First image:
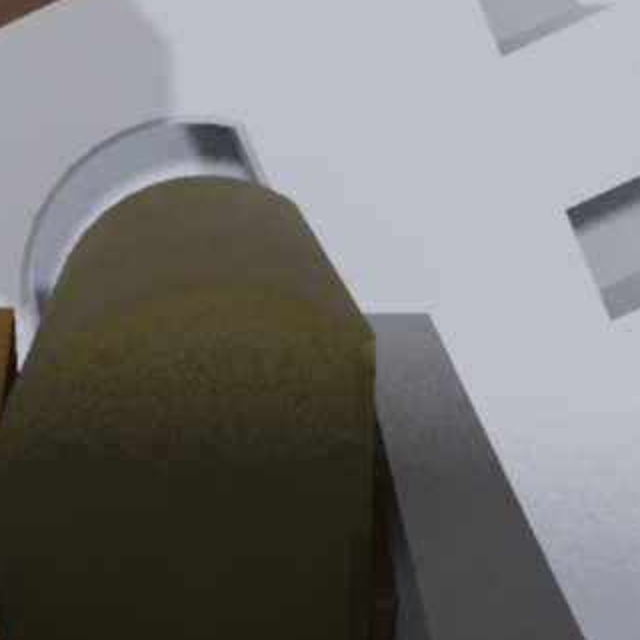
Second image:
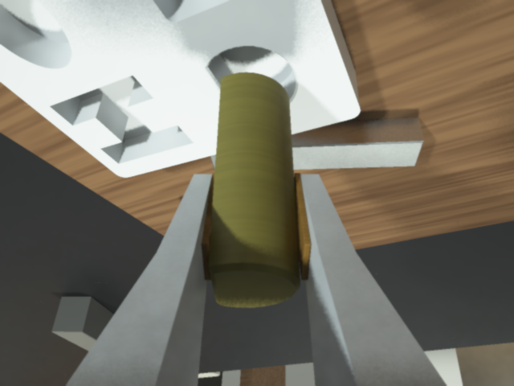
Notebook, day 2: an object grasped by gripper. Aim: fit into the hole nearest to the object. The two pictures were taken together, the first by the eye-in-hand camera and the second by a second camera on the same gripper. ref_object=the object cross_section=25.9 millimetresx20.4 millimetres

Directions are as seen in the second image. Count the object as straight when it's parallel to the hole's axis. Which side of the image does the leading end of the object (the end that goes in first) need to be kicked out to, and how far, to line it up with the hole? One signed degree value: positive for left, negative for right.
-2°
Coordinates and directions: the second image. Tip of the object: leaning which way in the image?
Left
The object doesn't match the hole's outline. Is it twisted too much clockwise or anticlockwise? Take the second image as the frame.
clockwise
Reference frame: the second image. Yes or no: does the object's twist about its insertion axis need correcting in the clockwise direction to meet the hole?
No
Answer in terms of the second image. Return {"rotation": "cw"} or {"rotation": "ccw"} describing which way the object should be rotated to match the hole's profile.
{"rotation": "ccw"}
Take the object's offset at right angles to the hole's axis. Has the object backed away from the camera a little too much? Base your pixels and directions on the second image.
No
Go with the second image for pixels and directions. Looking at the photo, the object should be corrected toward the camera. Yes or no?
No
